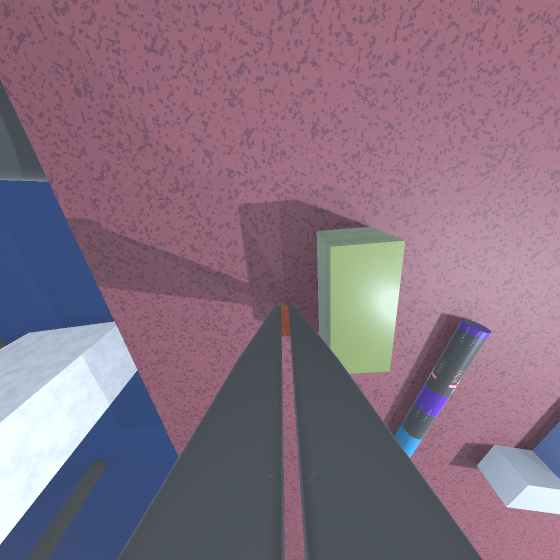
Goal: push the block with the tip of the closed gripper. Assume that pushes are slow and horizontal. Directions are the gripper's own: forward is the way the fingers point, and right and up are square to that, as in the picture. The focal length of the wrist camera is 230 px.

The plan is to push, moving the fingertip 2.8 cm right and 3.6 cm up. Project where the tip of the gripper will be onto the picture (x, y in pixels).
(329, 252)

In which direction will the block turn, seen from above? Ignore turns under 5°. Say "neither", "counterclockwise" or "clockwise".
clockwise
